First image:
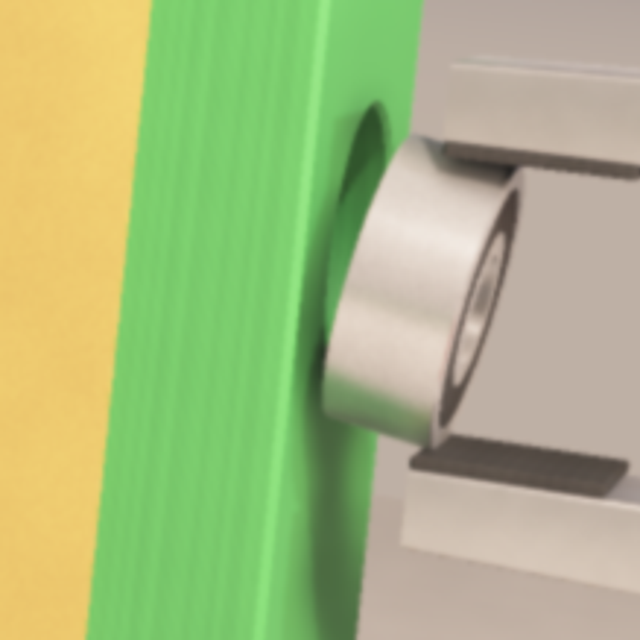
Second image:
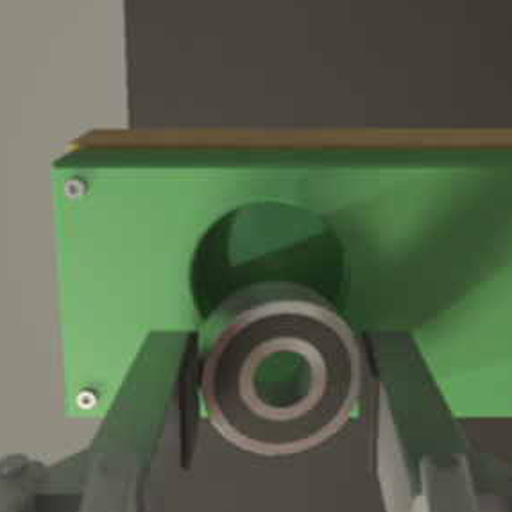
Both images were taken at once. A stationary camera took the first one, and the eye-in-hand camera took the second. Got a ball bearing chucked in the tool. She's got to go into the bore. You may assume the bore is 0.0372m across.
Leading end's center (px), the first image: (372, 274)
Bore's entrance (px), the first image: (360, 250)
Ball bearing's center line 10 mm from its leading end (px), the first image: (449, 299)
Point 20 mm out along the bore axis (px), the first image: (514, 271)
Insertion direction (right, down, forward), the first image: [-0.95, -0.10, 0.30]
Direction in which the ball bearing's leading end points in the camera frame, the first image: [-0.92, -0.27, 0.29]
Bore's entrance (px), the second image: (269, 277)
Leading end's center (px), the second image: (273, 355)
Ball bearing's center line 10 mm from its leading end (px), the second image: (280, 372)
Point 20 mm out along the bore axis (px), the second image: (268, 306)
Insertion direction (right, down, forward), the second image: [0.00, -0.23, 0.97]
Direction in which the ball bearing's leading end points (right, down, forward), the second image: [-0.17, -0.22, 0.96]
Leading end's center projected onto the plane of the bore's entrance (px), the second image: (273, 346)
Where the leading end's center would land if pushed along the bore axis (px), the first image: (331, 268)

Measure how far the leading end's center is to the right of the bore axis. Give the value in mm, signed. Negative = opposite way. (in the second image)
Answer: 1.3

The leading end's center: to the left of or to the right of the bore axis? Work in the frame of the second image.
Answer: Right

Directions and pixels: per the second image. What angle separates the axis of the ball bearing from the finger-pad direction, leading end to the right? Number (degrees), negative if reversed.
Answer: -10

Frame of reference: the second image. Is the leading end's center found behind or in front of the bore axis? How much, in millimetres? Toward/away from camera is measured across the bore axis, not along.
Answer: 17.4 mm behind

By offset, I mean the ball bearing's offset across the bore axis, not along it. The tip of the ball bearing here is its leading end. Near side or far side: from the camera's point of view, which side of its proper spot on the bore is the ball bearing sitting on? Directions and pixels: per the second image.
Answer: Far side

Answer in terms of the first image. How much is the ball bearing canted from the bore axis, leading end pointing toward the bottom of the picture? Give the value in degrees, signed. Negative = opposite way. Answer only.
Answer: -10

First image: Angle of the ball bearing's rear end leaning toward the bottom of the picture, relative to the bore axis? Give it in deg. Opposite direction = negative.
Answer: 10
